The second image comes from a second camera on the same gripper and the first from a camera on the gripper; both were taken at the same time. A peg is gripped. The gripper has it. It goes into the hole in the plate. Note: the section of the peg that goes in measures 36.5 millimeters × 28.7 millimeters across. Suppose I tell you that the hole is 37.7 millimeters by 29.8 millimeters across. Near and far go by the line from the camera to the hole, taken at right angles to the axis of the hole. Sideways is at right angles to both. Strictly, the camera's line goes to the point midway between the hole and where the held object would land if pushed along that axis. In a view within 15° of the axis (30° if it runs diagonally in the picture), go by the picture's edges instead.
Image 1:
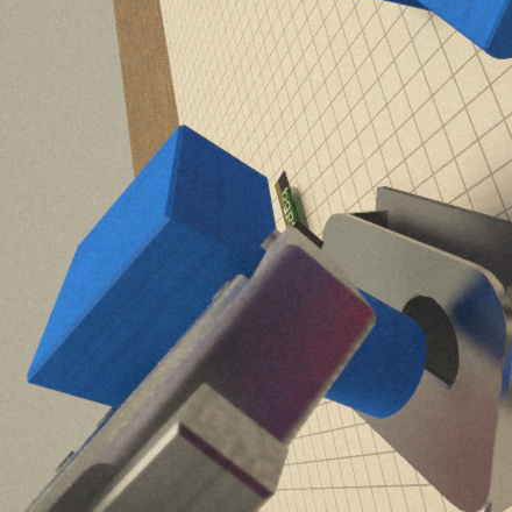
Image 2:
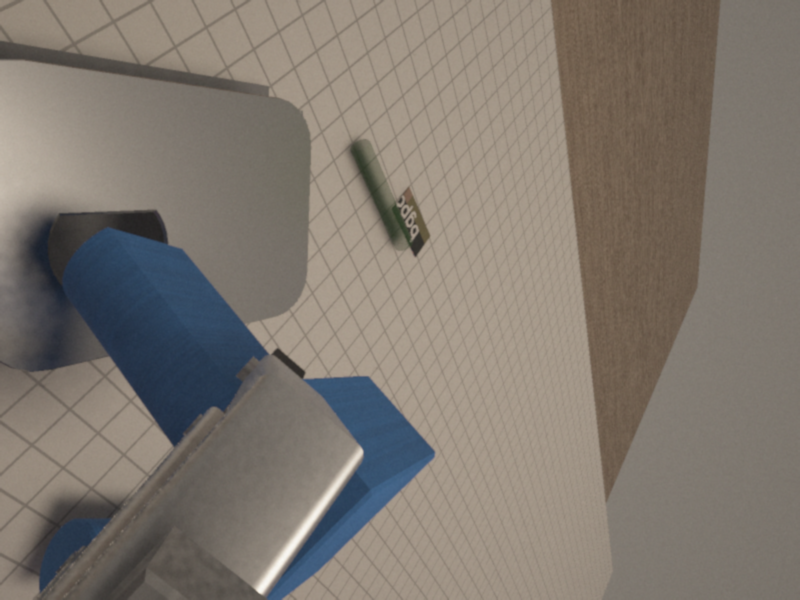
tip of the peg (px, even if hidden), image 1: (390,365)
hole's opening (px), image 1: (424,343)
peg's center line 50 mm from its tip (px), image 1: (279,313)
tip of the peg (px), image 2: (124,261)
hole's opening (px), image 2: (113,247)
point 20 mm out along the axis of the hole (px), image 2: (144,257)
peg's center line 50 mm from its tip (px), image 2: (219,383)
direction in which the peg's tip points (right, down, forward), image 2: [-0.66, -0.69, 0.30]
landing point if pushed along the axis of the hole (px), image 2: (89,249)
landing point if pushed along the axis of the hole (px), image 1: (437,351)
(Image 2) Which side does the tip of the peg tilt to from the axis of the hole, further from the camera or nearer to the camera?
nearer
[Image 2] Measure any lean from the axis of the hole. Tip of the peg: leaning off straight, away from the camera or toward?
Toward
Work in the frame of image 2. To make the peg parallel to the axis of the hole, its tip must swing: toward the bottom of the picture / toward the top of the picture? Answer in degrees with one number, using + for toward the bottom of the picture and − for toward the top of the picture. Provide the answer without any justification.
28
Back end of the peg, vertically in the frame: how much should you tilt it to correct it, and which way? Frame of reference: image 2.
28°, up
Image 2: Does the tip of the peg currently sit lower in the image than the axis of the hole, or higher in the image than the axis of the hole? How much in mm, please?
lower, 3.2 mm
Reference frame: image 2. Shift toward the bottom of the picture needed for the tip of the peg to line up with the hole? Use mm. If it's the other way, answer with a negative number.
-3.2
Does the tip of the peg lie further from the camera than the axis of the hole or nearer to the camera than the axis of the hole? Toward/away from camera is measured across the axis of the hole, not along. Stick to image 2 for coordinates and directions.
nearer
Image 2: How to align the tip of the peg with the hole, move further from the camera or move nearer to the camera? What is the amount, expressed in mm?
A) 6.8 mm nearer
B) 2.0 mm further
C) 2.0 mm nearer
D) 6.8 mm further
D
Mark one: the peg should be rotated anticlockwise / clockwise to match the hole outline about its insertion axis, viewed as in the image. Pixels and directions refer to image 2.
anticlockwise
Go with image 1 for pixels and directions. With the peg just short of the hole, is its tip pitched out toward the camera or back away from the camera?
Back away from the camera
